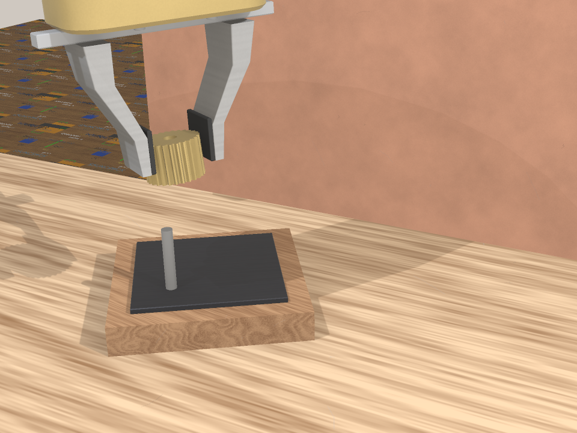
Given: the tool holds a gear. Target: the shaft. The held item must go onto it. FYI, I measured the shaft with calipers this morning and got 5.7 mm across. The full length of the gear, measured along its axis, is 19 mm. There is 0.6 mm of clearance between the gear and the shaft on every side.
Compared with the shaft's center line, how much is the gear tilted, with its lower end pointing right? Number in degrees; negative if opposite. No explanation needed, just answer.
+5

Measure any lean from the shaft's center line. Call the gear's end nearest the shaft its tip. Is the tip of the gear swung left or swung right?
It's swung right.

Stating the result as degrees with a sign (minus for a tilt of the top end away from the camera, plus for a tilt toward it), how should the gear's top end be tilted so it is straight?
+4°

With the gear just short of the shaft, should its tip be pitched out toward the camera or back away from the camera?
Back away from the camera

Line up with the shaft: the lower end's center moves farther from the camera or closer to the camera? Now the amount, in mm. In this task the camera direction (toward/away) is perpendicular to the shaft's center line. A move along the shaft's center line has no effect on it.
farther, 8 mm

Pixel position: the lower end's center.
(176,176)

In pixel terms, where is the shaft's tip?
(166,229)

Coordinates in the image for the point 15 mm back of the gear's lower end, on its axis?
(171,146)

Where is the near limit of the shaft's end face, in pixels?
(166,231)

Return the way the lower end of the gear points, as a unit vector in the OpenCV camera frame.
[0.12, 0.94, 0.33]

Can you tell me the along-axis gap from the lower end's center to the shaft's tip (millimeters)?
31 mm

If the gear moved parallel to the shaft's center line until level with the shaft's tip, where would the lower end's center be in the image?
(180,234)
